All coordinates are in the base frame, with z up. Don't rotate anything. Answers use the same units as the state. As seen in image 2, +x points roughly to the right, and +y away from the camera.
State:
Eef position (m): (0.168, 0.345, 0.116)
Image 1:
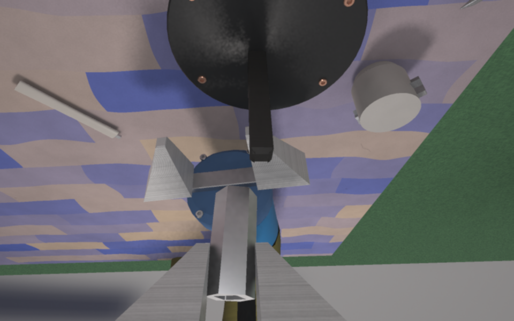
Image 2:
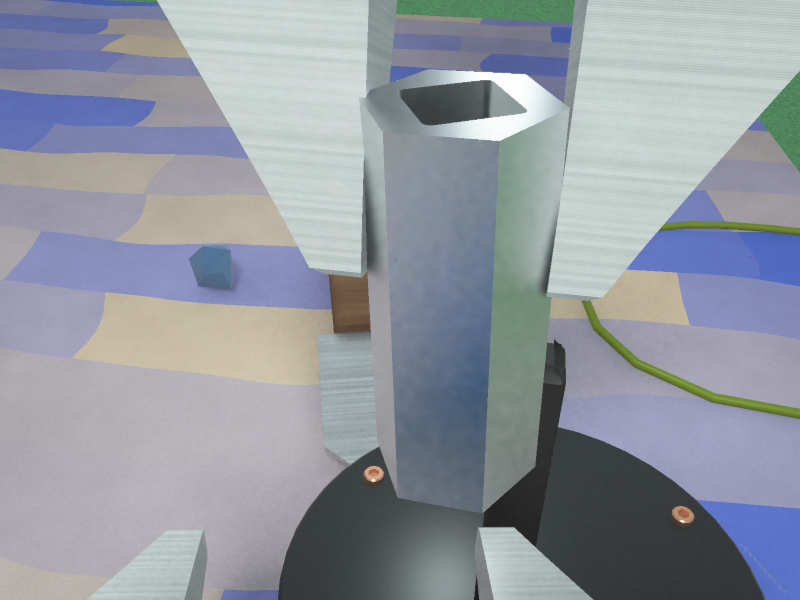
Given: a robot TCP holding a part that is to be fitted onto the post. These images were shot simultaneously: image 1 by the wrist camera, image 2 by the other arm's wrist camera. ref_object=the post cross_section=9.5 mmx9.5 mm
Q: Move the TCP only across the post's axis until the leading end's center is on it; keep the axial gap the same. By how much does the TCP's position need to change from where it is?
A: (0.010, 0.027, 0.000)
